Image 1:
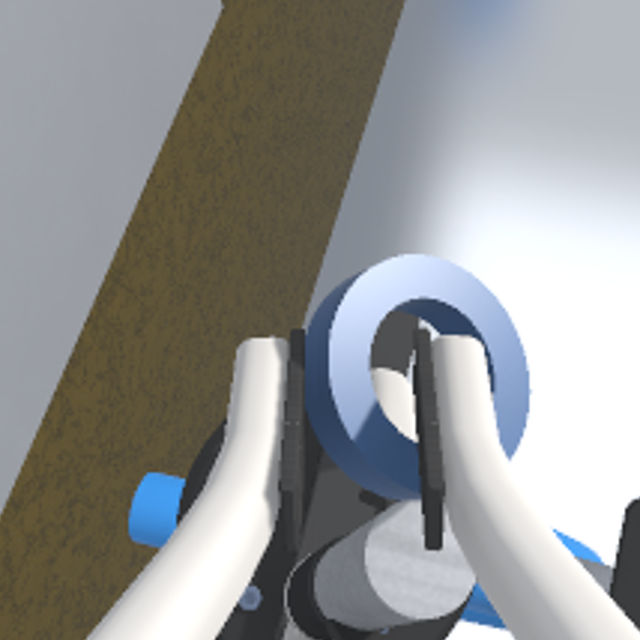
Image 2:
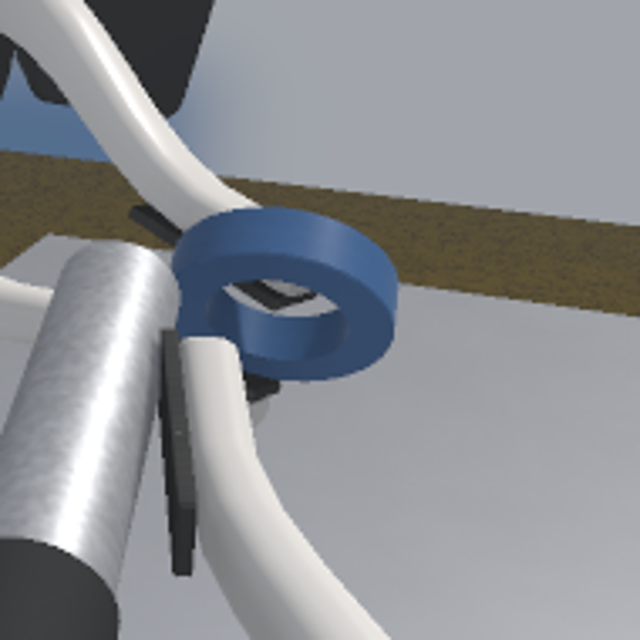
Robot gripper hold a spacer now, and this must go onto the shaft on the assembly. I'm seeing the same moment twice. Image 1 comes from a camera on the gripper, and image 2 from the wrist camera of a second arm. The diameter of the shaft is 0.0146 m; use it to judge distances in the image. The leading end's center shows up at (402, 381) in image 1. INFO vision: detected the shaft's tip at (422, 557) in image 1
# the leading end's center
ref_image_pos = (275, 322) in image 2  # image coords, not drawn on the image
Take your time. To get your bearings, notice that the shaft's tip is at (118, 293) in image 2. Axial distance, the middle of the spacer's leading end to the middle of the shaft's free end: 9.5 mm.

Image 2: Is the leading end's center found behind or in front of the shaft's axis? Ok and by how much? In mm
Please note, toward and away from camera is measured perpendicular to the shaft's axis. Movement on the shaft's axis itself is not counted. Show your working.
Image 2: leading end at (275, 322), shaft at (118, 293)
Image 1: leading end at (402, 381), shaft at (422, 557)
Let g be the gap along the axis, d the offset away from image 2's camera, and s the offset to the right in image 2
s ≈ 19.3 mm
In image 2 it looks 2.1 mm out along the axis: 0.59 g - 0.8 d + 0.09 s = 2.1
In image 1 it looks 6.0 mm out along the axis: 0.24 g - 0.84 d + 0.48 s = 6.0
Solving: g = 9.6 mm, d = 6.6 mm
Answer: behind, 6.6 mm
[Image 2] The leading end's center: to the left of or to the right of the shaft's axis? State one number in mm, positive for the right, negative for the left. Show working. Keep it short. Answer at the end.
Leading end at (275, 322), shaft at (118, 293)
Gap along the axis ≈ 9.5 mm
Pushed straight on, it lands at (270, 368)
Its miss has a component of 163.8 px to the right
Scale that way ≈ 8.48 px/mm
Offset = 163.8 / 8.48 = 19.3 mm
Answer: +19.3
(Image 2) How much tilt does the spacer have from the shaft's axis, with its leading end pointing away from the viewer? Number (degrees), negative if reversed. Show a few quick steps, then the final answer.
Leading end at (275, 322)
10 mm back along its center line: (286, 258)
If it were straight, that would be at (280, 277)
The difference has a component of 22.9 px toward the viewer
At about 6.35 px/mm, that's 22.9 / 6.35 = 3.6 mm
Its rear end leans asin(3.6 / 10) = 21° that way, so its leading end points away from the viewer
Answer: +21
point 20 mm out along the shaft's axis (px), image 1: (463, 539)
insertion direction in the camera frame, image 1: [-0.15, 0.38, 0.91]
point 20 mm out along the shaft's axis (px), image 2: (144, 206)
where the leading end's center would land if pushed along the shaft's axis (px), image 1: (387, 398)
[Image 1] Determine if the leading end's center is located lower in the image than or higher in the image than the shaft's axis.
higher
